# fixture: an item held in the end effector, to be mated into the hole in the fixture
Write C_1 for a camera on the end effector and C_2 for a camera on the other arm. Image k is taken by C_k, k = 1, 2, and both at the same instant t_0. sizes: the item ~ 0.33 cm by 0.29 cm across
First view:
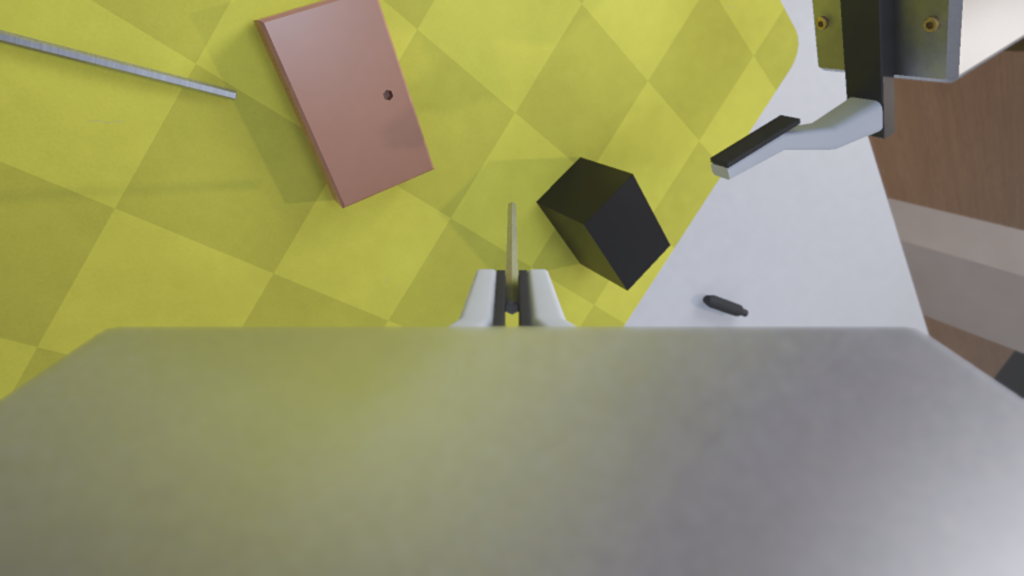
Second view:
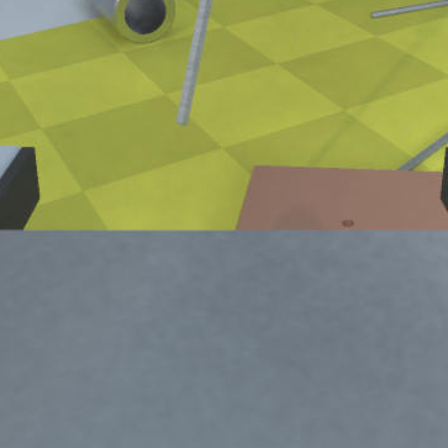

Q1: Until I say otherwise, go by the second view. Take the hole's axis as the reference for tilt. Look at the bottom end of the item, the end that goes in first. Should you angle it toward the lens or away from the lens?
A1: away
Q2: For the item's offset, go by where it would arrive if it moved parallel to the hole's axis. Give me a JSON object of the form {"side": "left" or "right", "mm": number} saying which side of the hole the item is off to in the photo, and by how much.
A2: {"side": "left", "mm": 43}
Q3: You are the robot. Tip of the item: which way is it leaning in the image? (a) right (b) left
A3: b
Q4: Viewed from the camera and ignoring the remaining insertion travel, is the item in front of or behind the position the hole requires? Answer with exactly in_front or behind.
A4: in_front
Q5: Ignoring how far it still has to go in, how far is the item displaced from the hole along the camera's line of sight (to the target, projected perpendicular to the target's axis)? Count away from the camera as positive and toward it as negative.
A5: -11 mm
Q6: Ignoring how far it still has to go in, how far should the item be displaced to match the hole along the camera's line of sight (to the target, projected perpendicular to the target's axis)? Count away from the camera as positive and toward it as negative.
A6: +11 mm
